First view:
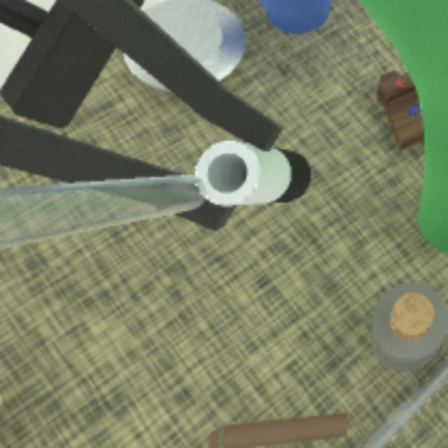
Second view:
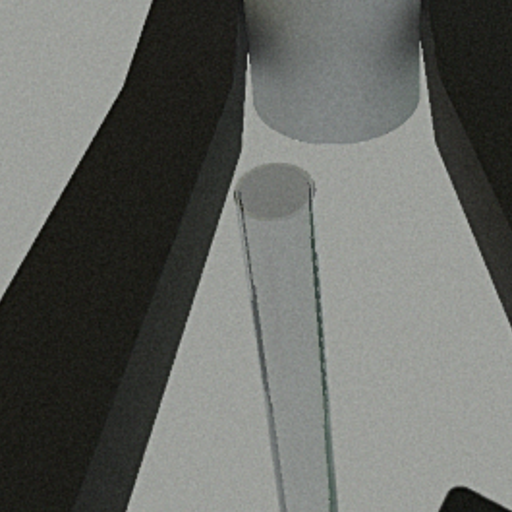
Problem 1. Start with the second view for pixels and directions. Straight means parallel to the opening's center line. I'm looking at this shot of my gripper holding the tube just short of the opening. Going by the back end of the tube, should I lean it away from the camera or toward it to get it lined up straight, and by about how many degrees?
Toward the camera, 6°

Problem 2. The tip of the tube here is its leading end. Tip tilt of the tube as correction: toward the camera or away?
As correction, the tip should be tilted 6° away from the camera.

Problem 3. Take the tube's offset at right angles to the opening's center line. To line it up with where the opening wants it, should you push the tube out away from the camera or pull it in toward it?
Push out

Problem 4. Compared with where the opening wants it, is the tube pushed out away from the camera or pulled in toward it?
Pulled in

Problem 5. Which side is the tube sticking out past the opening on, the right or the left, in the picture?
left
